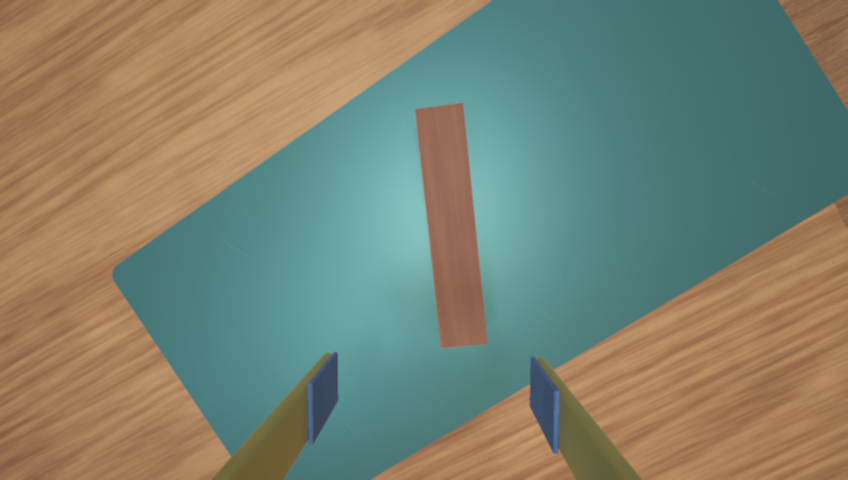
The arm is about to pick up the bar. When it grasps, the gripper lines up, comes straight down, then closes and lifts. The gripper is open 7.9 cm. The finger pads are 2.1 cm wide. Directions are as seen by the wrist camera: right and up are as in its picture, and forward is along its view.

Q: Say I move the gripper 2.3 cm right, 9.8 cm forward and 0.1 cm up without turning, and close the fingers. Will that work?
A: Yes.

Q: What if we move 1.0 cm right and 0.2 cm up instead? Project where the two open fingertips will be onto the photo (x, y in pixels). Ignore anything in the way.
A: (362, 371) and (554, 376)

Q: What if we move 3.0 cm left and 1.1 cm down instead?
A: (265, 401) and (454, 407)
